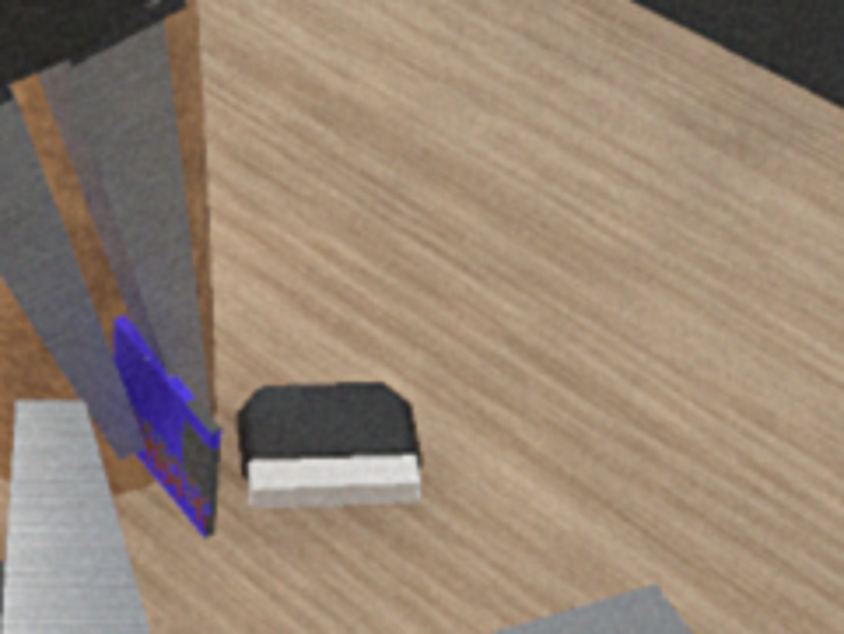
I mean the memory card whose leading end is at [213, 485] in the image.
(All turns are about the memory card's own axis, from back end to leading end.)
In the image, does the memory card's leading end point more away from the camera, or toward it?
toward
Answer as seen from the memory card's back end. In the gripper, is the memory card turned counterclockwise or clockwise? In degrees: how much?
18° counterclockwise
